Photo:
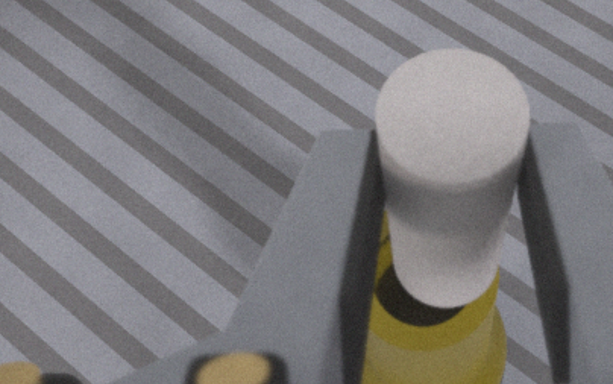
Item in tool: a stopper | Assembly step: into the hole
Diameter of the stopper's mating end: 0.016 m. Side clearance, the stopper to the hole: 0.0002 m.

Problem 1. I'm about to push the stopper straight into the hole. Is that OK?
Not yet. Swing the stopper's back end 5° toward the camera, pivoting on its lower end. Move the stopper 3 mm left and 1 mm away from the camera. Then slide it straight in.
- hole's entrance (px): (424, 271)
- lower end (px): (446, 254)
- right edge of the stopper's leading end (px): (498, 252)
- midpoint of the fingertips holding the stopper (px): (450, 161)
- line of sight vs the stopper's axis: 22°

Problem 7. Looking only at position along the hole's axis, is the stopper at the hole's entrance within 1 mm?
no
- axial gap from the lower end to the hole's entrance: 12 mm
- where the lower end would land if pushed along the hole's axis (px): (446, 278)
